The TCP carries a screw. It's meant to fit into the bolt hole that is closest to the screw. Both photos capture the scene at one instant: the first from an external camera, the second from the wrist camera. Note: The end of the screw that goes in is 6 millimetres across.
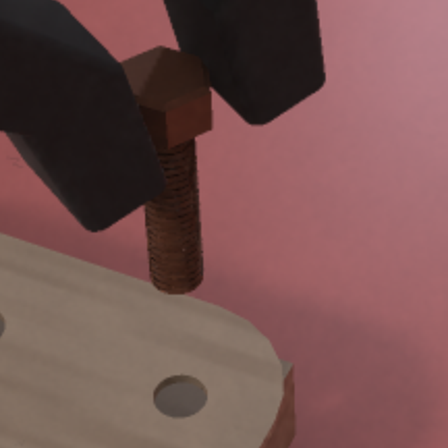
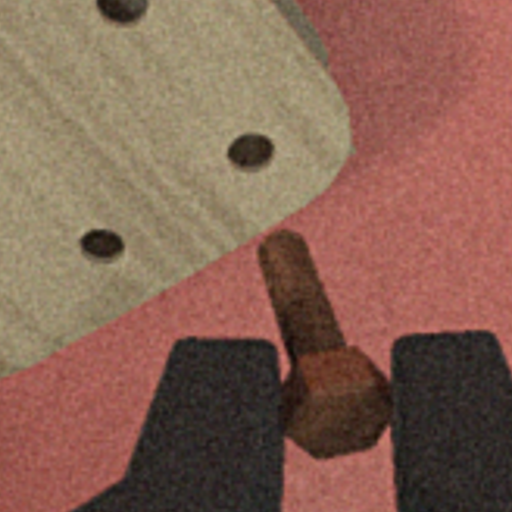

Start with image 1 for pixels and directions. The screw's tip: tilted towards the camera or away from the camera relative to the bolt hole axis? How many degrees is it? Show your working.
If it were straight, the screw would be seen about 41° from end-on
It's seen about 47° from end-on
Its tail end leans 47 - 41 = 6° away from the camera, so its tip points towards the camera
=> towards, 6°
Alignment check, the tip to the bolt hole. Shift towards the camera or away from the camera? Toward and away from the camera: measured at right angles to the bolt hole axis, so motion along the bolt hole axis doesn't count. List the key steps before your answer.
Image 1: tip at [177, 277], bolt hole at [180, 396]
Image 2: tip at [281, 250], bolt hole at [251, 153]
Let g be the gap along the axis, d the offset away from image 1's camera, and s the offset to the right in image 1
s ≈ 1.0 mm
In image 1 it looks 13.0 mm out along the axis: 0.61 g + 0.79 d = 13.0
In image 2 it looks 11.3 mm out along the axis: 0.57 g - 0.69 d + 0.45 s = 11.3
Solving: g = 20.1 mm, d = 0.9 mm
=> towards
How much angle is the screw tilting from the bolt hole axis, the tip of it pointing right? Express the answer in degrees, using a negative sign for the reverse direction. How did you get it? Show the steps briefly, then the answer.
Tip at [177, 277]
20 mm back along its center line: [166, 137]
If it were straight, that would be at [164, 150]
The difference has a component of 4.0 px right
At about 9.78 px/mm, that's 4.0 / 9.78 = 0.4 mm
Its tail end leans asin(0.4 / 20) = 1° that way, so its tip points left
=> -1
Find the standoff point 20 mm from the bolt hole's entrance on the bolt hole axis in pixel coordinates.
[168, 285]
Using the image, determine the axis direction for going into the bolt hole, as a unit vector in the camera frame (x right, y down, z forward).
[-0.03, 0.61, 0.80]
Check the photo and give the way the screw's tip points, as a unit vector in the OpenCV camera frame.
[-0.04, 0.68, 0.73]
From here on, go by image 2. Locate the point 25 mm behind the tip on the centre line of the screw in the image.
[335, 402]
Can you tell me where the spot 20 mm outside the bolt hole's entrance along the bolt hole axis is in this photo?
[270, 252]
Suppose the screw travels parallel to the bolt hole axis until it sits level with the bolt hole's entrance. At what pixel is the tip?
[261, 150]
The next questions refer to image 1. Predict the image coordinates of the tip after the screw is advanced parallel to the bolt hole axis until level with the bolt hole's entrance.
[188, 389]
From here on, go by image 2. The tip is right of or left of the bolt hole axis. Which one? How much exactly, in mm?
right, 1.3 mm
